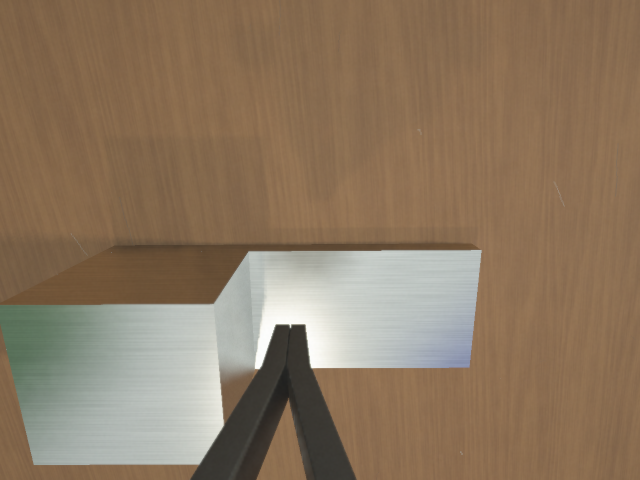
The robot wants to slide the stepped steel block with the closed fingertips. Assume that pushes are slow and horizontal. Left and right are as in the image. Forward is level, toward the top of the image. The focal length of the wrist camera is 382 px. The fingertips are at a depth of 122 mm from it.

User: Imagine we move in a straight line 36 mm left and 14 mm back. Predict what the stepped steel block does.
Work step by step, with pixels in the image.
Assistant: The push goes from (291, 342) to (182, 379).
In the image, it goes mostly left.
The center of mass is at (209, 329). Projected to the push's height, it's at (178, 381).
The push's line passes through the center of mass.
Pushing left, through the center of mass, slides it with almost no turn.
Answer: It slides along with almost no turn.
